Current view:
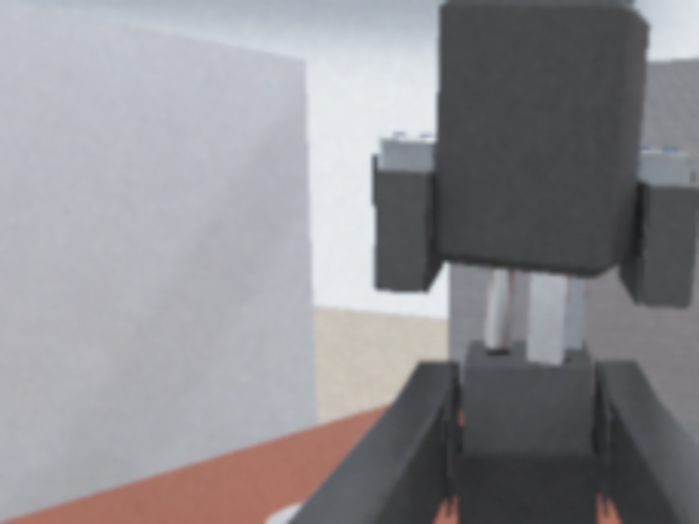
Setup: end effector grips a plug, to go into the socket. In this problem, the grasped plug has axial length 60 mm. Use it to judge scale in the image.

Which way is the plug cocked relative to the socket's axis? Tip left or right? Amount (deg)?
Left, 3.2 degrees
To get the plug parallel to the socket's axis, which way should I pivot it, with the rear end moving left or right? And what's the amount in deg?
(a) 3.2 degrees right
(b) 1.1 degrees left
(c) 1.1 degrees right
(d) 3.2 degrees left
d
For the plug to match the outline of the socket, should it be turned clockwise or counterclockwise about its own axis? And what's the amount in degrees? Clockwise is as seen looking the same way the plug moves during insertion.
Counterclockwise, 18.4 degrees
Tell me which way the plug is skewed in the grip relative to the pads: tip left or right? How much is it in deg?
0.0 degrees
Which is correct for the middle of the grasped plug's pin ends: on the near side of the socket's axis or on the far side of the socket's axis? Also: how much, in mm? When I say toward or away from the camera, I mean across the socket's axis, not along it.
Can't tell exactly from this view: somewhere between 21.0 mm to the near side and 10.0 mm to the near side. A closer look or another angle would help.
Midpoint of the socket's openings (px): (527, 352)
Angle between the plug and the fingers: 90.0 degrees
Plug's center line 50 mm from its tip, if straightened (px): (528, 63)
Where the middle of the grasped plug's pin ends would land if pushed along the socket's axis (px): (528, 378)
